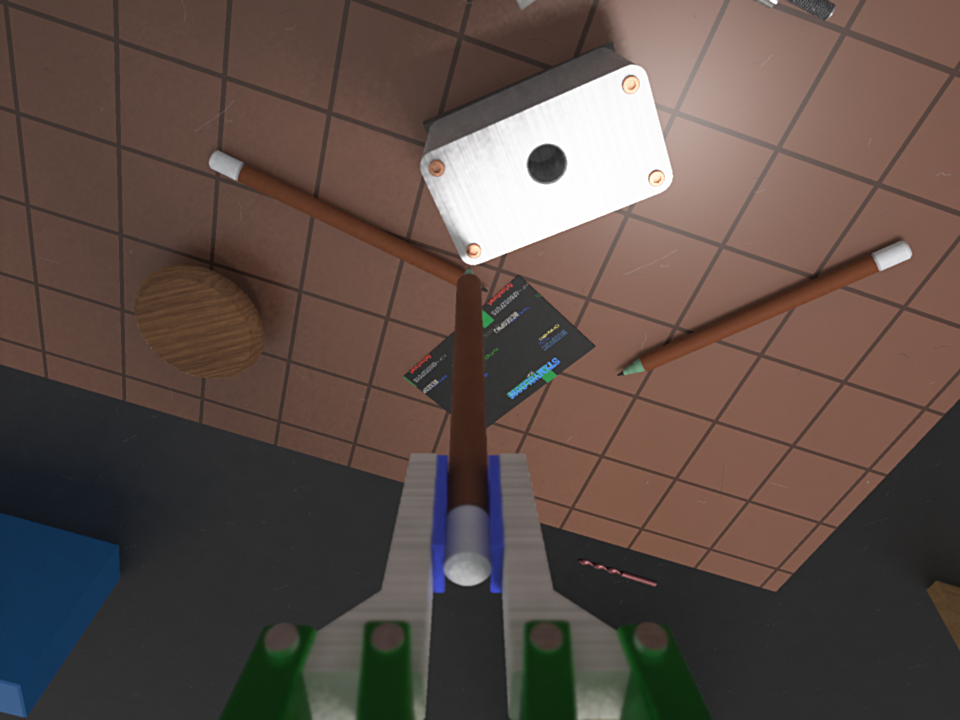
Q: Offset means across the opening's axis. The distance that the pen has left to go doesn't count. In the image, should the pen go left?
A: No
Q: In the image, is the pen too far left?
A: Yes
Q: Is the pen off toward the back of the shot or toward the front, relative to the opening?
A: Toward the back
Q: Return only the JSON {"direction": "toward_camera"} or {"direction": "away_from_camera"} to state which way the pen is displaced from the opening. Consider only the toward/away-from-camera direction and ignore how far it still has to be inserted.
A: {"direction": "away_from_camera"}
